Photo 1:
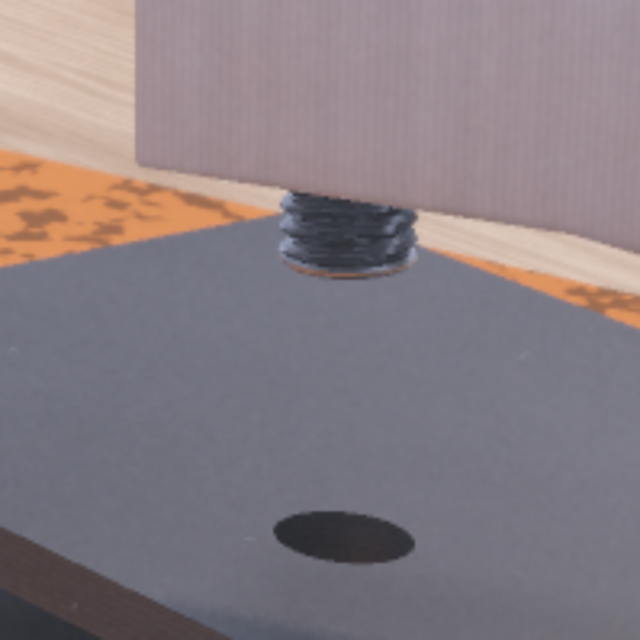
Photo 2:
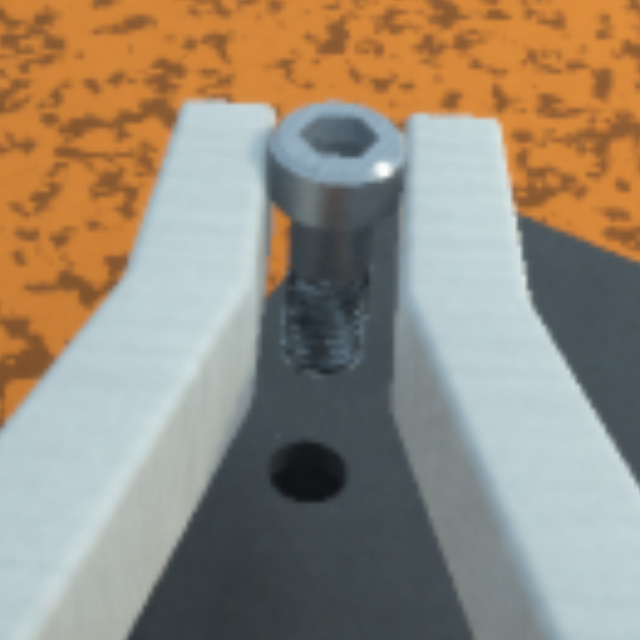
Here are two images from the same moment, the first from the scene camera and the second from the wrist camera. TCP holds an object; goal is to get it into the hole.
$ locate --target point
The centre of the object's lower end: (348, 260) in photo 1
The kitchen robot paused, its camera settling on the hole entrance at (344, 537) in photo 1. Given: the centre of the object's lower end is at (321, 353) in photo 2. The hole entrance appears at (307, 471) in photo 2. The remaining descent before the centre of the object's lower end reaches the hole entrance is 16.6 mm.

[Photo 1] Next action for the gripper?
Swing the object's upper end 5.2° right, pivoting on its tip. Move the object 1.4 mm right. Then push it straight in.
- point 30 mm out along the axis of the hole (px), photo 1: (397, 33)
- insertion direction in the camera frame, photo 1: [-0.09, 0.92, 0.39]
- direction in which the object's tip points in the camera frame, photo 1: [0.00, 0.92, 0.39]
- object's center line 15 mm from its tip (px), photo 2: (331, 232)
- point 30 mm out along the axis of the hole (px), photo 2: (332, 265)
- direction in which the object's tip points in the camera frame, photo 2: [-0.10, 0.88, 0.47]
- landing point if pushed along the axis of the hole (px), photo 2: (309, 460)
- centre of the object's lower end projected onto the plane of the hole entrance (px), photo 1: (320, 531)
